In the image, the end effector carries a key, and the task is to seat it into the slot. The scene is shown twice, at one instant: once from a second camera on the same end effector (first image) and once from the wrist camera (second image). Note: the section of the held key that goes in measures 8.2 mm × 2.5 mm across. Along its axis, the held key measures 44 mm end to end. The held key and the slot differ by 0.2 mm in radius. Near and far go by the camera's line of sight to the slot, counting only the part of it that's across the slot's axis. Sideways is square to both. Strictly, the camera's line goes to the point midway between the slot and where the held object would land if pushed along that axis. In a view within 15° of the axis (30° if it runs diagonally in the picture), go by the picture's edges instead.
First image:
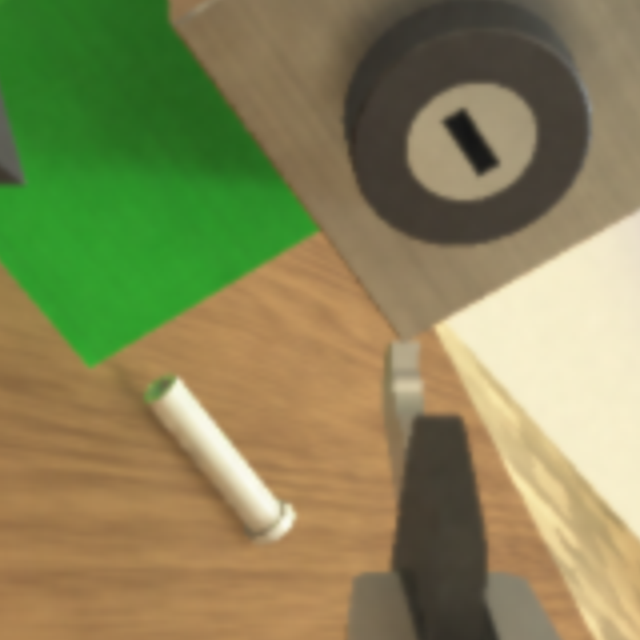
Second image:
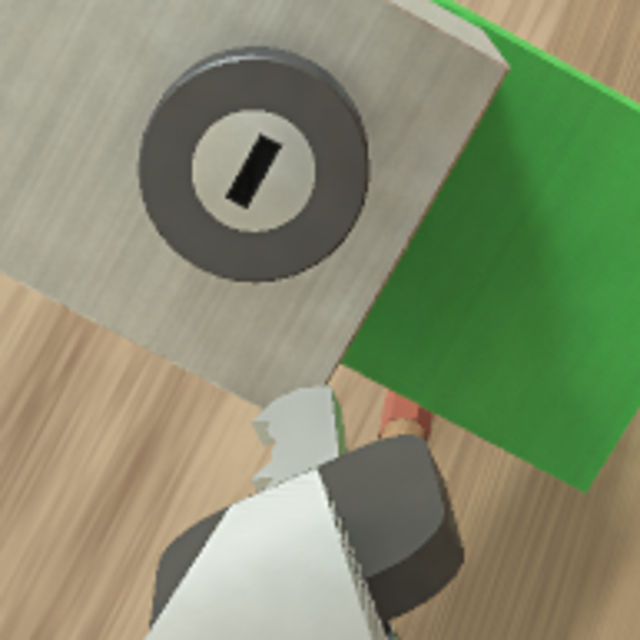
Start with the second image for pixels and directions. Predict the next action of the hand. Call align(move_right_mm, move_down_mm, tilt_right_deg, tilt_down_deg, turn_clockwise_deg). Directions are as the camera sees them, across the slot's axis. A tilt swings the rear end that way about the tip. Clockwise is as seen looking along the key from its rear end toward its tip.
align(-5.5, -12.6, -2, -1, -36)
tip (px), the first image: [397, 357]
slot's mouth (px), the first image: [471, 142]
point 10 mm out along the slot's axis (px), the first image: [485, 185]
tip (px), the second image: [294, 405]
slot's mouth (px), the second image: [253, 171]
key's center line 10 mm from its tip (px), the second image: [296, 445]
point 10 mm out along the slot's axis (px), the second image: [249, 189]
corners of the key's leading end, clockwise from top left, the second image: [276, 399], [300, 388], [311, 411], [287, 422]
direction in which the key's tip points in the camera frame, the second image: [-0.03, -0.23, 0.97]
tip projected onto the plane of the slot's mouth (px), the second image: [301, 278]
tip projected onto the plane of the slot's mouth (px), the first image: [347, 138]
